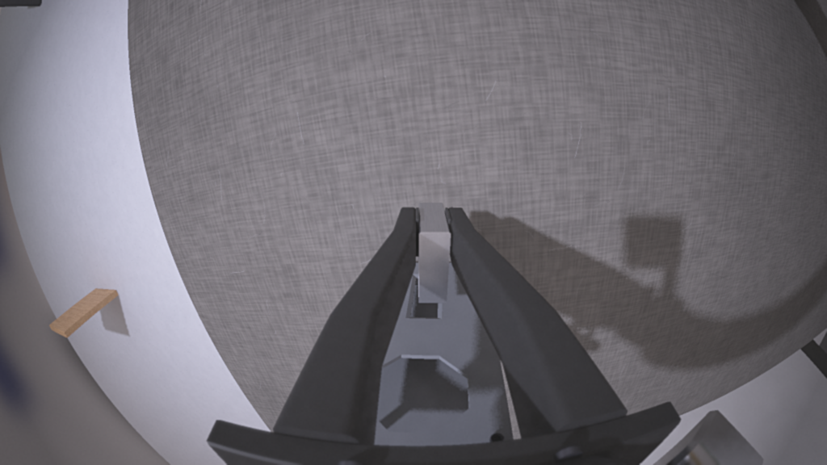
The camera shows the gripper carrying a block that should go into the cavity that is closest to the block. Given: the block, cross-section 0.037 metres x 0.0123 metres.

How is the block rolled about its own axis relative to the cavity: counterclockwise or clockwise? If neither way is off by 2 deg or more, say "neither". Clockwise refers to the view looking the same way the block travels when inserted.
Counterclockwise
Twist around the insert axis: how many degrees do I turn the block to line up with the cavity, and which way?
4°, clockwise
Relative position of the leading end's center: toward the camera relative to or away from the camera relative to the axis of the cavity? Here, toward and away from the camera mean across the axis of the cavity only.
Toward
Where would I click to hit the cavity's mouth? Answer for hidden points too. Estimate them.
(425, 294)
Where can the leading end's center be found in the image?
(431, 281)
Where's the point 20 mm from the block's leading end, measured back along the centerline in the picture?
(432, 244)
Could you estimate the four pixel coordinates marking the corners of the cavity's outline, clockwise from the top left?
(416, 275), (438, 276), (437, 316), (410, 315)
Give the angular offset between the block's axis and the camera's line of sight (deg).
57
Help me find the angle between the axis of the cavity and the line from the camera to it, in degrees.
56
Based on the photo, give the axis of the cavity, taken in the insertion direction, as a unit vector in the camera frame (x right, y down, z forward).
[0.03, 0.93, 0.38]
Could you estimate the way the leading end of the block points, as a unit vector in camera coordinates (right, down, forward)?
[0.00, 0.92, 0.40]
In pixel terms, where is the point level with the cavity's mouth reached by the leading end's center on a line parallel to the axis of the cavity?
(431, 300)
